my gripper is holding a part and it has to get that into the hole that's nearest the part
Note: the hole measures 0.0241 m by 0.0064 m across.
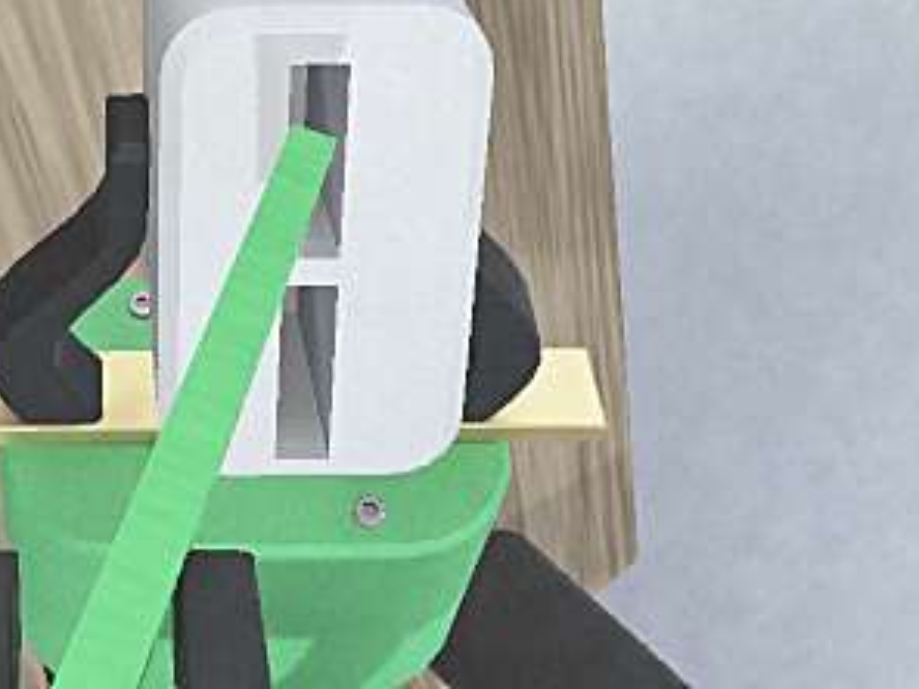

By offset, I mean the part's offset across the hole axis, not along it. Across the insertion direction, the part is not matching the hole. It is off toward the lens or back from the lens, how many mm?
Toward the lens, 1.4 mm.
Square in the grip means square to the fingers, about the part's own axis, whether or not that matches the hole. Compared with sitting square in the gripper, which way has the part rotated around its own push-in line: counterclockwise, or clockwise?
It has rotated clockwise, by 13.6 degrees.
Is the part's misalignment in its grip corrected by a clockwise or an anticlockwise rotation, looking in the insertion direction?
Anticlockwise
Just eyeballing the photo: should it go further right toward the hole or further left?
It should go further right.
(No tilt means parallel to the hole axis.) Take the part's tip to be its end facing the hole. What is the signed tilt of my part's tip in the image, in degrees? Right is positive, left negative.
18.0°
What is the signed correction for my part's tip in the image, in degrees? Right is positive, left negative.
-18.0°
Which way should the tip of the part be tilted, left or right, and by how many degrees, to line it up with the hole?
Left, 18.0 degrees
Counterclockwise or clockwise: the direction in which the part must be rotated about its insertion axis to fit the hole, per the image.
counterclockwise
